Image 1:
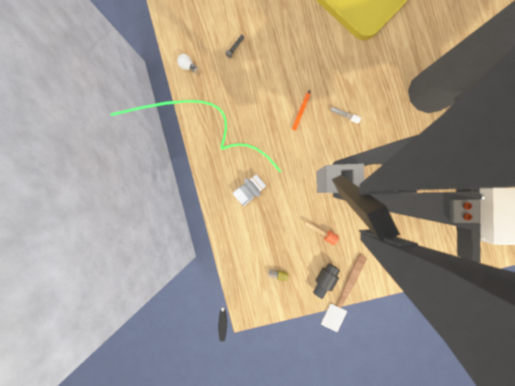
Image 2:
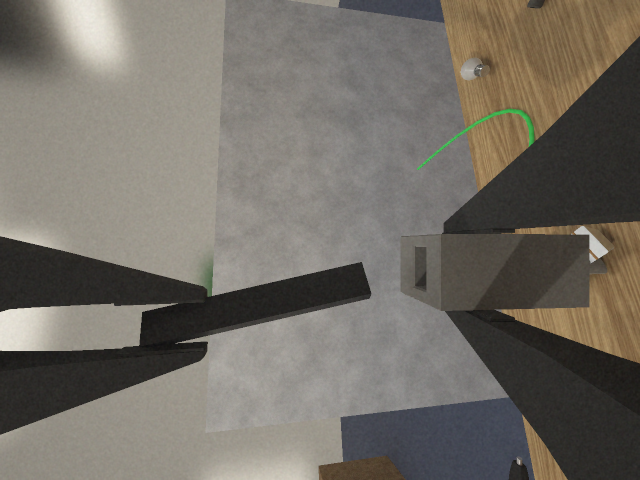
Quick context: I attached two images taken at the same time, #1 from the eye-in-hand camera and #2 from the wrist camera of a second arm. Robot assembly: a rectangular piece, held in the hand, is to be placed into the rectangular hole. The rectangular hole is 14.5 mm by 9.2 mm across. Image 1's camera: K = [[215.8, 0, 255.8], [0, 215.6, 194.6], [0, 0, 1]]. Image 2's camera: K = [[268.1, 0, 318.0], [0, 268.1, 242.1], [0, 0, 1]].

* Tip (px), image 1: (339, 184)
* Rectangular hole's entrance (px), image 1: (347, 177)
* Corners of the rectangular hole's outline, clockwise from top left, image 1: (341, 169), (353, 168), (353, 186), (341, 186)
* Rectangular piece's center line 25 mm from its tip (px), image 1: (347, 191)
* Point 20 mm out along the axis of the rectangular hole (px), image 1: (355, 175)
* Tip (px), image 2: (365, 280)
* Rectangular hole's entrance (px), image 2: (419, 267)
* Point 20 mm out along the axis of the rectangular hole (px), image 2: (363, 267)
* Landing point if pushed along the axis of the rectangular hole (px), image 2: (406, 279)
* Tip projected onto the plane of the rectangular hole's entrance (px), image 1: (334, 185)

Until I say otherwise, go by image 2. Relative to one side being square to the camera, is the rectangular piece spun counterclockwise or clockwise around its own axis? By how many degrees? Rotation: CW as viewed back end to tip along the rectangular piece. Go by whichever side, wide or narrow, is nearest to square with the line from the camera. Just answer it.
Counterclockwise, 16°

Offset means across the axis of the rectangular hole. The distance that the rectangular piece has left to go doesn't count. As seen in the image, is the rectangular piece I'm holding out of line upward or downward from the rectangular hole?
downward

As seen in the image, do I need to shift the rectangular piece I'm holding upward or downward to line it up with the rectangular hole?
upward

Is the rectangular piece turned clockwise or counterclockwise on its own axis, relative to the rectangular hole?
Counterclockwise

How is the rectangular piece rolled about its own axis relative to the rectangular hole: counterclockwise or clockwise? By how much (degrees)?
Counterclockwise, 27°

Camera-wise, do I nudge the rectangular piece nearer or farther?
nearer

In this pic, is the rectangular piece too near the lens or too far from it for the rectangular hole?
Too far

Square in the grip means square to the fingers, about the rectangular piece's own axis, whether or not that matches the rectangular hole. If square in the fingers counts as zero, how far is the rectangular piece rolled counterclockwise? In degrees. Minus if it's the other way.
27

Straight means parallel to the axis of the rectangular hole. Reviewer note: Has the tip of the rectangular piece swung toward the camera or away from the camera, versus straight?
The tip has swung 6° toward the camera.

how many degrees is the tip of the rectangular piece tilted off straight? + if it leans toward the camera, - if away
+6°

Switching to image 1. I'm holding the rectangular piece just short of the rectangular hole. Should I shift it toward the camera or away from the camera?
I should shift it away from the camera.

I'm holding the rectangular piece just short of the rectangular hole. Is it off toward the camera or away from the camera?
It's off toward the camera.
